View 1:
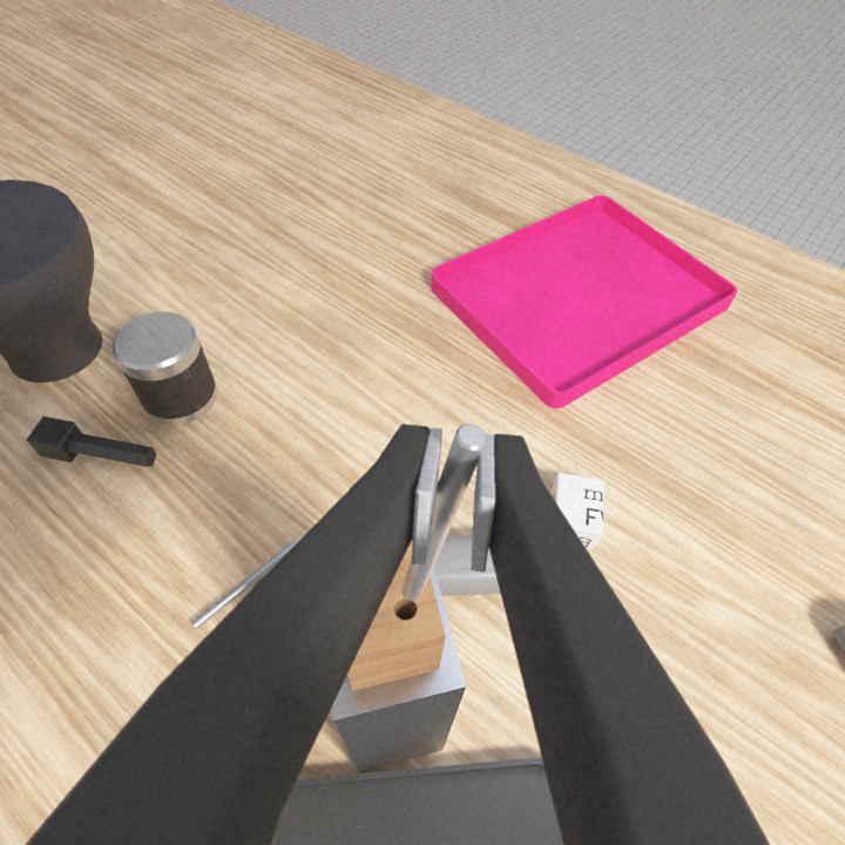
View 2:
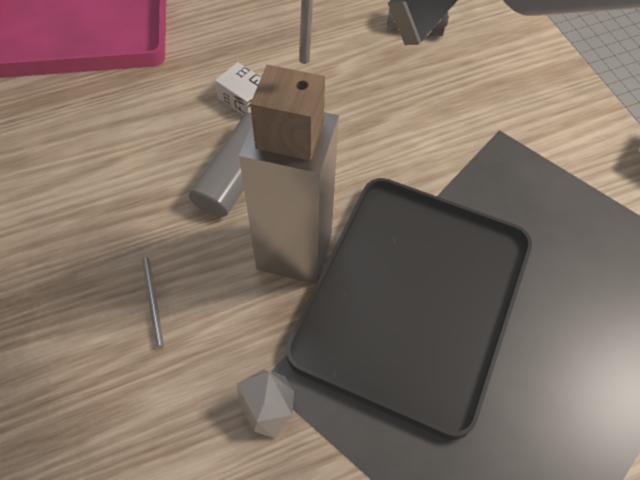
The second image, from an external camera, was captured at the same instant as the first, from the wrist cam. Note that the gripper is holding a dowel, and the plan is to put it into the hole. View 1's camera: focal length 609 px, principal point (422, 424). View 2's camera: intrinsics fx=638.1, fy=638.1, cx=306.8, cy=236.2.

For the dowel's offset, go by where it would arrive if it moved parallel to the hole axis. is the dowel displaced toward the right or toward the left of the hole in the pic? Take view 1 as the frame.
toward the right
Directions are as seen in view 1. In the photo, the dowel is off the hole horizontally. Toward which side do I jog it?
The left side
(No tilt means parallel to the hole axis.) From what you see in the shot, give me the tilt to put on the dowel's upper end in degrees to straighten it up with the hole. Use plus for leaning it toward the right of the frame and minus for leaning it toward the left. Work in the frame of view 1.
-8°
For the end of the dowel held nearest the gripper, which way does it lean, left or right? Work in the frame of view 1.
right
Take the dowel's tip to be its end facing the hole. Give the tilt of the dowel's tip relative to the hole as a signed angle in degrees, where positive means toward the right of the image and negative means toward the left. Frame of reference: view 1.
-8°
